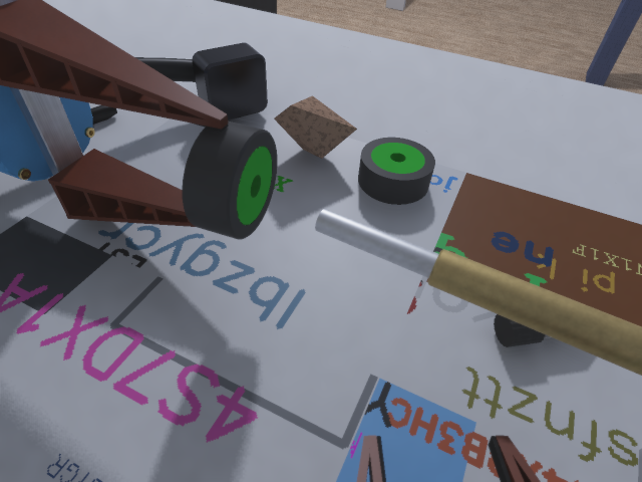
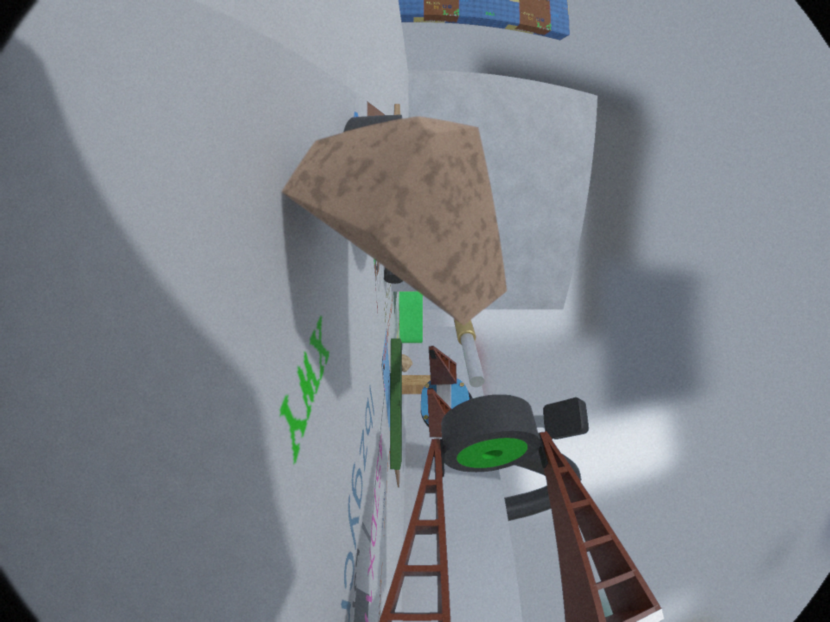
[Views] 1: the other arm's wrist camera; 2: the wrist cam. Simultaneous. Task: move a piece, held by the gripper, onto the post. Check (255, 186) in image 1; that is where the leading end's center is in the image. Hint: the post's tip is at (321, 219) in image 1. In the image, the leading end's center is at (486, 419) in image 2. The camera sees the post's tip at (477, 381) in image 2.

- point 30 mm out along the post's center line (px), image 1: (248, 190)
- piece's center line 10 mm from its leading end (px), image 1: (231, 179)
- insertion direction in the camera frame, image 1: [0.87, 0.37, -0.32]
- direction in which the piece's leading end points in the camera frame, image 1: [0.94, 0.27, -0.20]
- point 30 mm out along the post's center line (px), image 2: (487, 426)
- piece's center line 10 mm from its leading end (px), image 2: (490, 439)
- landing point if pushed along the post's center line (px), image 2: (477, 376)
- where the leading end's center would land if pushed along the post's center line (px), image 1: (326, 214)
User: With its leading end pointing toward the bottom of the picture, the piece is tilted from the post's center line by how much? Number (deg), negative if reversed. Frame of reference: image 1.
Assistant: -6.7
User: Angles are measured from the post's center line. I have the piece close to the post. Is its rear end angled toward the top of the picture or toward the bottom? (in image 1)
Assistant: Bottom
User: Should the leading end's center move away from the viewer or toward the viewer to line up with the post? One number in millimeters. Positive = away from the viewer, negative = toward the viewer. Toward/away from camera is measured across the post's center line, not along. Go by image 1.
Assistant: -3
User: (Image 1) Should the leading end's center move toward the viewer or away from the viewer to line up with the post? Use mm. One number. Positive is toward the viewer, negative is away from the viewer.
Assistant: 3
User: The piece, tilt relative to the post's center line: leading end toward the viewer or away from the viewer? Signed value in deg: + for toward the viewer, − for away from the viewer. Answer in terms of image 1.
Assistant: -7.0
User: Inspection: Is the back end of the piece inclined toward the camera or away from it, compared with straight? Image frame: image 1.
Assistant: The back end is inclined 7.0° toward the camera.
